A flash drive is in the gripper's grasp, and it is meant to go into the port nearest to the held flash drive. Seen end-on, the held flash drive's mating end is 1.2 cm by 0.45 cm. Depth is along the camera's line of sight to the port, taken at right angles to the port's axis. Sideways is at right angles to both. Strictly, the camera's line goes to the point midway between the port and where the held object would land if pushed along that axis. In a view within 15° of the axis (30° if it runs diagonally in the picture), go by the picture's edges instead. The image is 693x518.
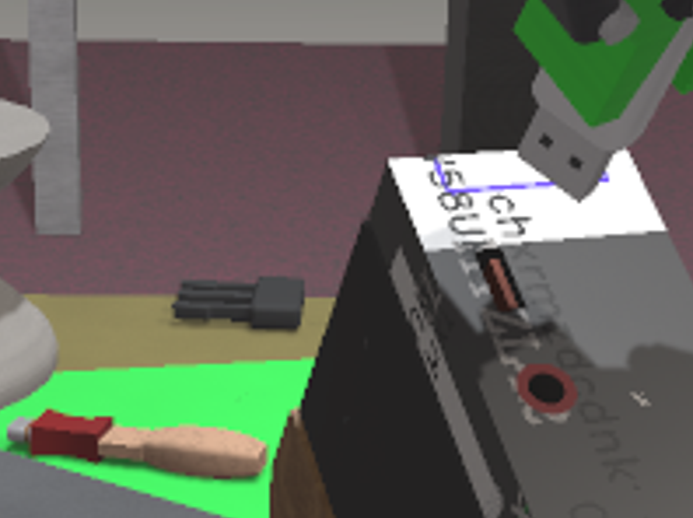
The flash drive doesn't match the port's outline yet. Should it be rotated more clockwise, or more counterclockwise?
It should be rotated more clockwise.
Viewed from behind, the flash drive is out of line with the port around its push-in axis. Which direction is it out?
Counterclockwise
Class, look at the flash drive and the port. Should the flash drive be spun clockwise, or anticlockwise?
clockwise
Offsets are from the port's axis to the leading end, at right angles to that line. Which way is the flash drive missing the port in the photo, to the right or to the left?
It's missing it to the right.
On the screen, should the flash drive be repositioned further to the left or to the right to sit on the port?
It should be repositioned further to the left.
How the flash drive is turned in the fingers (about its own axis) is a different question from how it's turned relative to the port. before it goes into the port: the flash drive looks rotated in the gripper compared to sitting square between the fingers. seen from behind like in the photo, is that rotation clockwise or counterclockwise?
counterclockwise
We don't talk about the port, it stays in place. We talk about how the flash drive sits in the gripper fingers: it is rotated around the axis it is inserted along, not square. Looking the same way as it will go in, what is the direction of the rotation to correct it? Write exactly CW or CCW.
CW
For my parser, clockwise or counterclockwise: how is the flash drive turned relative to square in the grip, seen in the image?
counterclockwise
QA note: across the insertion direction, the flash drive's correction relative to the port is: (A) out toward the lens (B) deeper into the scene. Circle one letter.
A
